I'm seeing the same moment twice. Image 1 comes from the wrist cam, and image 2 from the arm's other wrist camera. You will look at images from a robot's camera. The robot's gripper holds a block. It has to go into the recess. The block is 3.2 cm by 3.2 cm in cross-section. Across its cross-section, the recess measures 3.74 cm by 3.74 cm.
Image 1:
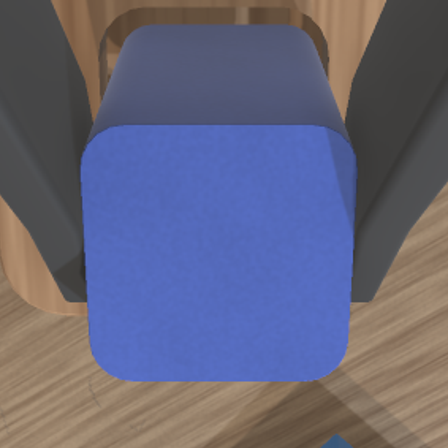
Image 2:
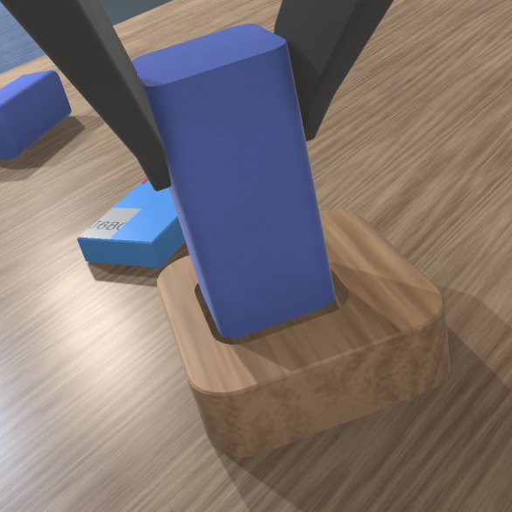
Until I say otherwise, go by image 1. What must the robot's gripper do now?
It's lined up and straight, so guide it straight in.
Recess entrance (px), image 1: (213, 126)
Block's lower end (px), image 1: (218, 125)
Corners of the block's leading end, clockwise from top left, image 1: (118, 24), (318, 24), (311, 219), (126, 219)
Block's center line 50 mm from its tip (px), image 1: (218, 218)
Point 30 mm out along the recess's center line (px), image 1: (211, 176)
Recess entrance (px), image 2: (267, 290)
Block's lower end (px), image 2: (264, 291)
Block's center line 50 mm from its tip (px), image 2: (221, 120)
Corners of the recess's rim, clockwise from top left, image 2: (189, 280), (307, 240), (359, 302), (219, 352)
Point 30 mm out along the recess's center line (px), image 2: (243, 194)
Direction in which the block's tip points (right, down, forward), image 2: [0.24, 0.83, 0.51]
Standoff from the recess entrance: 0 mm
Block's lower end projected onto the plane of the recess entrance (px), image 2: (265, 292)
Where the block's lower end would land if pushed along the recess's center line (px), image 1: (218, 125)
